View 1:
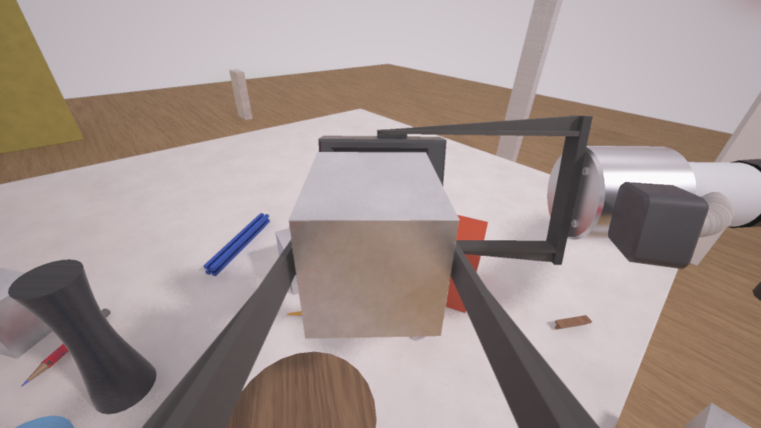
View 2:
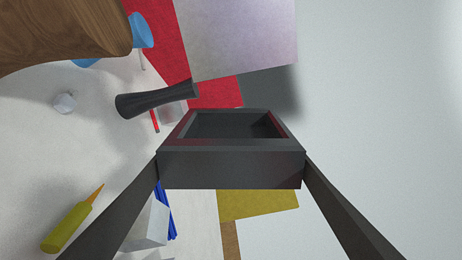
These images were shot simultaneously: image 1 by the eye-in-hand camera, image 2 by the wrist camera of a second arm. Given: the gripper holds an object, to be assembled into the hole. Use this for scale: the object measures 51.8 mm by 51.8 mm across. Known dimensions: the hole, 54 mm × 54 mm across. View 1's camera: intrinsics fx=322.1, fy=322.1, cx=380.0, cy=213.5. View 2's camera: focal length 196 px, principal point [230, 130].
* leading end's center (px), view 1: [371, 200]
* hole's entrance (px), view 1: [378, 195]
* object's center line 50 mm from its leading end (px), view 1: [373, 260]
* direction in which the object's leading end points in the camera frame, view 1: [-0.04, -0.49, 0.87]
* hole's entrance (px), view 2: [232, 121]
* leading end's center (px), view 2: [242, 68]
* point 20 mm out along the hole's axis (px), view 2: [232, 89]
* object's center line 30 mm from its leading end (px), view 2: [233, 13]
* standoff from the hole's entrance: 32.1 mm
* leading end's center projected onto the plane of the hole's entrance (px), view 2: [241, 119]
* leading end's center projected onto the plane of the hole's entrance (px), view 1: [372, 186]

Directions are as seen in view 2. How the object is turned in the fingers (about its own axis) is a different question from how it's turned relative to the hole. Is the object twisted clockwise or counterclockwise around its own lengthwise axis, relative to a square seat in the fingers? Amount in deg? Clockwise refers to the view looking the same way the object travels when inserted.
0°

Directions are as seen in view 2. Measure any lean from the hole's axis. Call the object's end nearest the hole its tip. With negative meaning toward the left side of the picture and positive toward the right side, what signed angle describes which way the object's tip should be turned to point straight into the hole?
-11°

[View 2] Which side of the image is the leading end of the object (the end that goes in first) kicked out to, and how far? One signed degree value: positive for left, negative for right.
-11°

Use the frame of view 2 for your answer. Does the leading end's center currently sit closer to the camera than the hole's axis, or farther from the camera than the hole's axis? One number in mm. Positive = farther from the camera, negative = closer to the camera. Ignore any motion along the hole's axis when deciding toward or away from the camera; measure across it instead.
+4.4

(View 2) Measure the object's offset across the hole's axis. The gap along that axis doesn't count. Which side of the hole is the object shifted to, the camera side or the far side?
The far side, 4.4 mm.

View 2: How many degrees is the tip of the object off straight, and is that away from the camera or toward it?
2°, away from the camera

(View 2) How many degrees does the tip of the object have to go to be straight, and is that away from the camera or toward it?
2°, toward the camera
